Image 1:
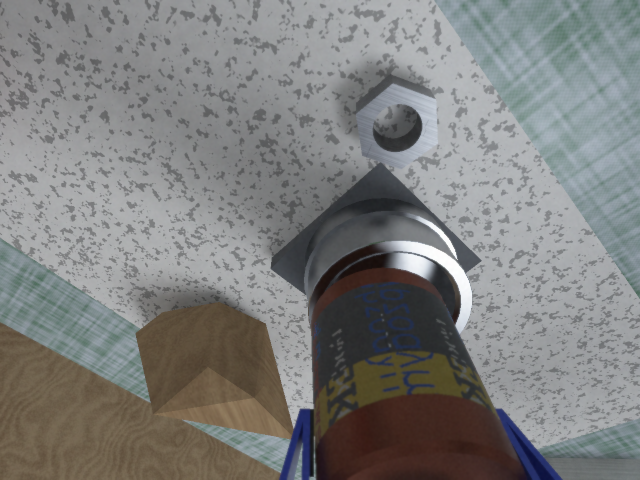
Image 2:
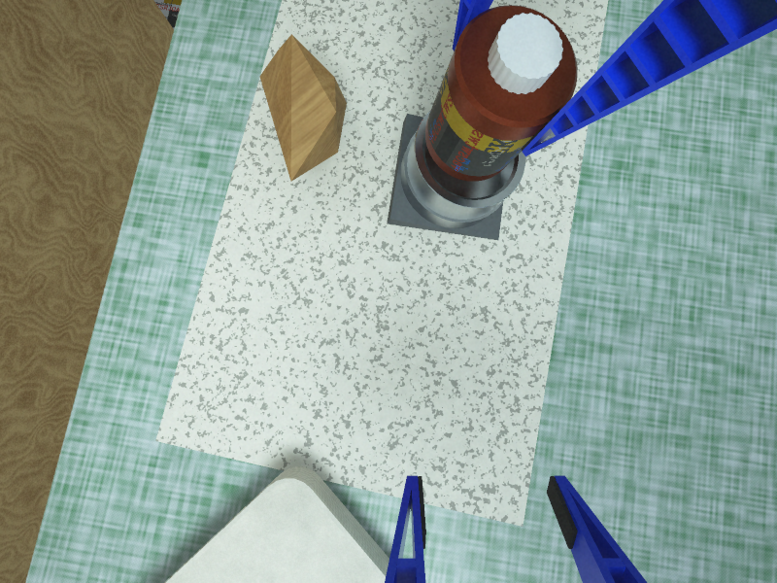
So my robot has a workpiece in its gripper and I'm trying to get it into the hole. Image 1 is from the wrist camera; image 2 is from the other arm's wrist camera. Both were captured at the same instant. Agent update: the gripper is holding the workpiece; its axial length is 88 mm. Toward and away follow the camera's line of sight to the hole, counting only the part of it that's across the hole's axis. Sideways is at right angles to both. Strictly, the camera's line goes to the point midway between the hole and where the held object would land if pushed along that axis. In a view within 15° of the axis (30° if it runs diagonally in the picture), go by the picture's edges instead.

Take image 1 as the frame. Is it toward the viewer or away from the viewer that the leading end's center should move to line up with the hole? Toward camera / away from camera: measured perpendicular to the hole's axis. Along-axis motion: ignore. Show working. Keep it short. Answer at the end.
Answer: Image 1: leading end at [376, 318], hole at [389, 312]
Image 2: leading end at [470, 137], hole at [471, 151]
Let g be the gap along the axis, d the offset away from image 1's camera, and s the offset to the right in image 1
s ≈ -6.4 mm
In image 1 it looks 1.4 mm out along the axis: 0.64 g + 0.76 d + 0.02 s = 1.4
In image 2 it looks 6.3 mm out along the axis: 0.53 g - 0.85 d - 0.06 s = 6.3
Solving: g = 6.1 mm, d = -3.1 mm
Final answer: Away
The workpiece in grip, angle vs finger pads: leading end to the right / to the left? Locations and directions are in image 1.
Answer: Left
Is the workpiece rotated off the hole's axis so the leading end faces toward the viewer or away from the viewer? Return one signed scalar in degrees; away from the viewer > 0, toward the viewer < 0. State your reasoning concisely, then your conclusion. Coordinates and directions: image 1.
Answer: If it were straight, the workpiece would be seen about 41° from end-on
It's seen about 44° from end-on
Its rear end leans 44 - 41 = 3° away from the viewer, so its leading end points toward the viewer
Final answer: -3
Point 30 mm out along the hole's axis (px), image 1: [404, 360]
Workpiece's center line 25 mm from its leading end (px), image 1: [387, 363]
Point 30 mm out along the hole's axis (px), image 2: [488, 128]
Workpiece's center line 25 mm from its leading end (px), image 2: [482, 118]
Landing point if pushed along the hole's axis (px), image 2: [466, 141]
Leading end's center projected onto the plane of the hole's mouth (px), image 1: [374, 310]
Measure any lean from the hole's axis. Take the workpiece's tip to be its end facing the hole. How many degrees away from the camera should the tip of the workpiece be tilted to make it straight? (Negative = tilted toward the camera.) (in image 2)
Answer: -4°
